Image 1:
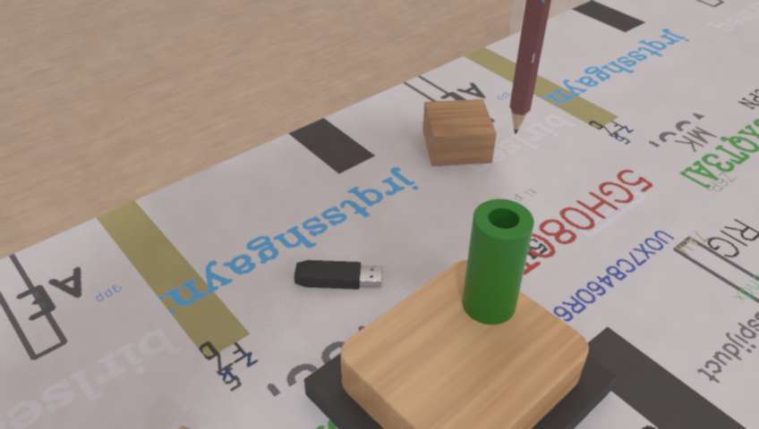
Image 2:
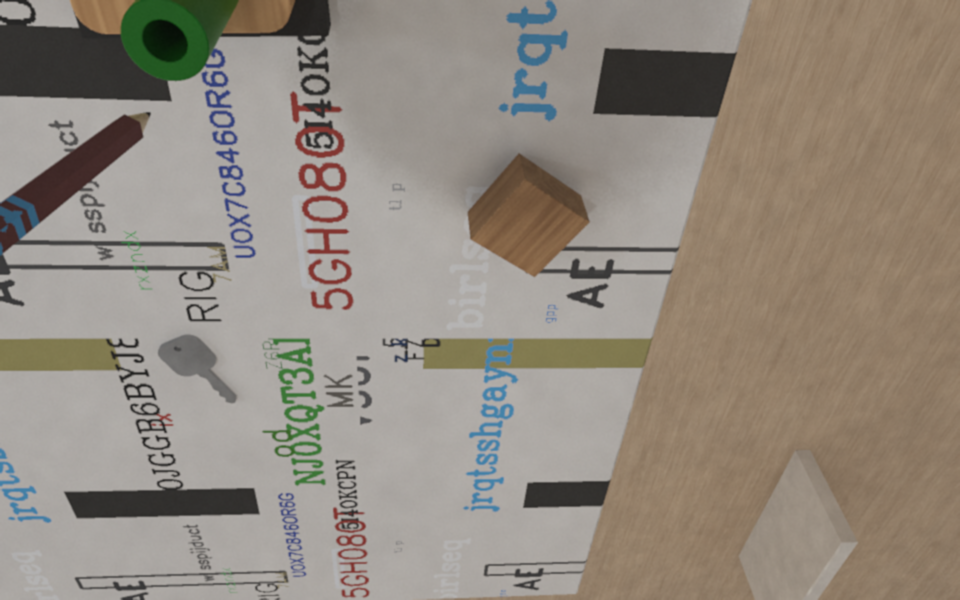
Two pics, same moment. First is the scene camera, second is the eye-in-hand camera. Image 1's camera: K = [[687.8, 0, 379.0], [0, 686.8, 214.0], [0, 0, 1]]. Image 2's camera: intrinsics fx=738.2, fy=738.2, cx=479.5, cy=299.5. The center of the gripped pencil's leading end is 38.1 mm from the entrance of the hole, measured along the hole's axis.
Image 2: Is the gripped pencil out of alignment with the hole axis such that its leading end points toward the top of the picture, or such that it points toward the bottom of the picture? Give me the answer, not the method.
down
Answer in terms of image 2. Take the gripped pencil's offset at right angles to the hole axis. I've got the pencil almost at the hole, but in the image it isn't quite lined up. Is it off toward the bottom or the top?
bottom
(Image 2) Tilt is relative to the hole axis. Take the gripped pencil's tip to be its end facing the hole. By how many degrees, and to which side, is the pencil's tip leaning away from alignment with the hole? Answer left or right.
5.5 degrees, right
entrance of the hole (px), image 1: (503, 217)
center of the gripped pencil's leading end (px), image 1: (515, 133)
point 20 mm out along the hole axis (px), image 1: (510, 180)
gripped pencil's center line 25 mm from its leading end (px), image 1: (524, 83)
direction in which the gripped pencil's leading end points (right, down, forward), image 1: [0.03, 0.62, 0.78]
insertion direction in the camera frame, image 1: [-0.01, 0.74, 0.67]
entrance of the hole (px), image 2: (165, 41)
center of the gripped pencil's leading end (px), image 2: (149, 113)
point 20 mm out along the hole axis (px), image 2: (146, 68)
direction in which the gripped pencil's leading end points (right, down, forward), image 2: [0.02, -0.53, 0.85]
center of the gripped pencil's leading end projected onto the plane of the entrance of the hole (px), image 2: (183, 56)
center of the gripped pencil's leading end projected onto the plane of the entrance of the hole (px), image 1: (502, 207)
